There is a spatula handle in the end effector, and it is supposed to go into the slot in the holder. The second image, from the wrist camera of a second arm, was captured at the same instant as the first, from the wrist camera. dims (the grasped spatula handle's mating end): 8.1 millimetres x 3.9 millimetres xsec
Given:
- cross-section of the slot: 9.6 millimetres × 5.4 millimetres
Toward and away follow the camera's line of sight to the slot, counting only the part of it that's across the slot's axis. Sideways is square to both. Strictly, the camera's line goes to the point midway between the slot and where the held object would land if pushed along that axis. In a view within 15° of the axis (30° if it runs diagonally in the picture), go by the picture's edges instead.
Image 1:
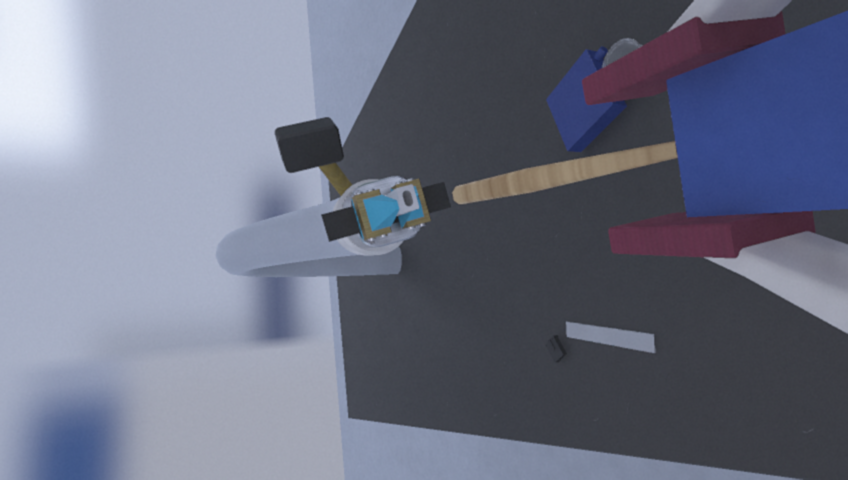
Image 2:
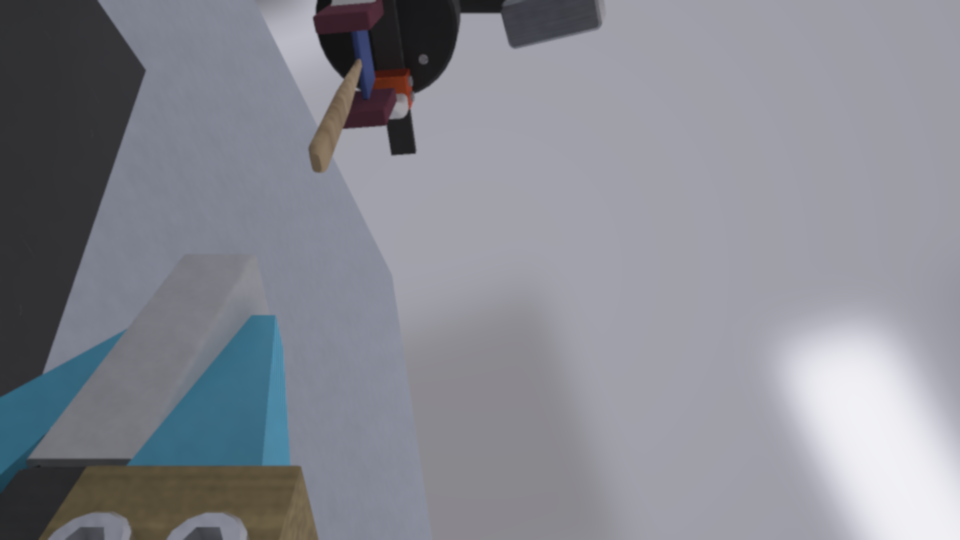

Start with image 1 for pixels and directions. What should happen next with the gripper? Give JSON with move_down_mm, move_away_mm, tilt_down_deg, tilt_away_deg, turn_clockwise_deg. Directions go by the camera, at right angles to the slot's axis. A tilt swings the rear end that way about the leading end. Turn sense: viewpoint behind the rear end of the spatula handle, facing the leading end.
{"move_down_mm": -8.1, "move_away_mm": -2.7, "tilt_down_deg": -4, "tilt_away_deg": -4, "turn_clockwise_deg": -4}

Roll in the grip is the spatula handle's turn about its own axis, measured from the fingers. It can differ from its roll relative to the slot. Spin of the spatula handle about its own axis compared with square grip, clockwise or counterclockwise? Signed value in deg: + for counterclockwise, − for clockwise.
0

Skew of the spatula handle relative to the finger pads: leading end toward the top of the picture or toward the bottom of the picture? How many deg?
1° up

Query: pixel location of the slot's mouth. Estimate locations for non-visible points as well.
[407, 198]

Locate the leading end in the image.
[455, 195]

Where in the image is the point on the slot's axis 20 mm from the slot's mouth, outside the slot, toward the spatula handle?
[416, 194]

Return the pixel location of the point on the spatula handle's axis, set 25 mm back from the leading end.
[481, 190]

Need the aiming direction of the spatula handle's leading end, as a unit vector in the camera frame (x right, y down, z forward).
[-0.36, 0.00, 0.93]

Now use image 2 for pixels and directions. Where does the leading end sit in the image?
[315, 163]

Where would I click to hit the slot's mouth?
[230, 296]

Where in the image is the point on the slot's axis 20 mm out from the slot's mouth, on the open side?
[269, 229]

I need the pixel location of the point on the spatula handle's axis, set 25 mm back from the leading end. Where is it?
[329, 132]

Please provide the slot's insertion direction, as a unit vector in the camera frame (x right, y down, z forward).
[0.00, 0.54, -0.84]

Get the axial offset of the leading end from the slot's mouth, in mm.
67

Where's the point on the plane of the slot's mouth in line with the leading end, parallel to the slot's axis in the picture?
[217, 337]

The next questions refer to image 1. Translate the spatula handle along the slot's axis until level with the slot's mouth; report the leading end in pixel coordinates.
[417, 209]

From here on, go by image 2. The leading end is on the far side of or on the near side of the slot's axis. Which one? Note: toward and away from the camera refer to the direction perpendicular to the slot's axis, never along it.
far side

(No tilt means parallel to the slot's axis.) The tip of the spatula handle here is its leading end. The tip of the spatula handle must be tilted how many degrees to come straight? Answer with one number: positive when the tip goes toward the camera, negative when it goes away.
-5°

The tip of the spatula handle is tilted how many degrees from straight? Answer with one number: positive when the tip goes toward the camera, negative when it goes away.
+5°
